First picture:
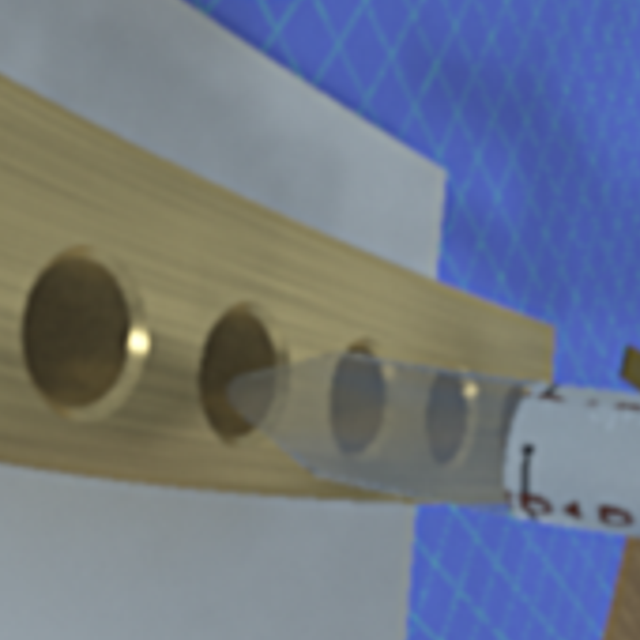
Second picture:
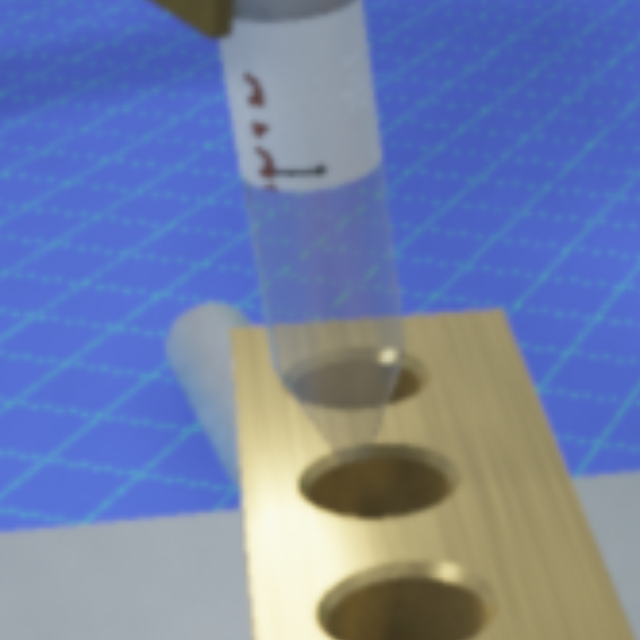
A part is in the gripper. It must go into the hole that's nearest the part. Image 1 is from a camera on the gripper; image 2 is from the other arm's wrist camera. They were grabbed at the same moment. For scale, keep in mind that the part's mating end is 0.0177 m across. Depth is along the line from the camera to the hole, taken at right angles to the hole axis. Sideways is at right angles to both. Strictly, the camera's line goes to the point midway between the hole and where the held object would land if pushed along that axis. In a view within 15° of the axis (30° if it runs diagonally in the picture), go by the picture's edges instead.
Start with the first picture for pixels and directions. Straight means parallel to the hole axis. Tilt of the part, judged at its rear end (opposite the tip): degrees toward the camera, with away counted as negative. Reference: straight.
-3°
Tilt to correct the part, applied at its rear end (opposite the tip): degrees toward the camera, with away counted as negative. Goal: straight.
3°
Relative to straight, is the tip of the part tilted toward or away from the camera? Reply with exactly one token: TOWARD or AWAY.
TOWARD
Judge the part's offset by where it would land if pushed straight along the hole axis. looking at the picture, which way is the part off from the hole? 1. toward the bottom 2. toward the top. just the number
1
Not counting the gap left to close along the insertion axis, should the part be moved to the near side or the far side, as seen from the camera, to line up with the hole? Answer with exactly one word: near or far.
far
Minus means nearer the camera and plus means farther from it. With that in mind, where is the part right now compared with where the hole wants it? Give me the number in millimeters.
-4.6 mm
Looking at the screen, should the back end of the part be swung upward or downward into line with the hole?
upward
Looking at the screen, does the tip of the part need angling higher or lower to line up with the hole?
Lower
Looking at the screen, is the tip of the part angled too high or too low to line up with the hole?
Too high
